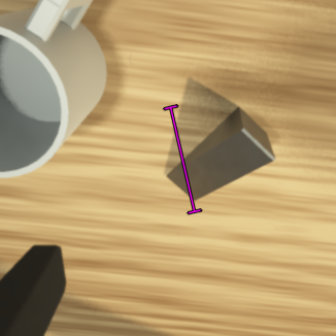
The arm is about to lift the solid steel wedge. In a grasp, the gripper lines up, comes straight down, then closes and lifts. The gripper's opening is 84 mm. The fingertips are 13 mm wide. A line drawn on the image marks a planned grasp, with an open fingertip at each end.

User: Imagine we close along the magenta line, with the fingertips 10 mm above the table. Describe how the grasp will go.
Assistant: It slips out of the fingers as they lift.
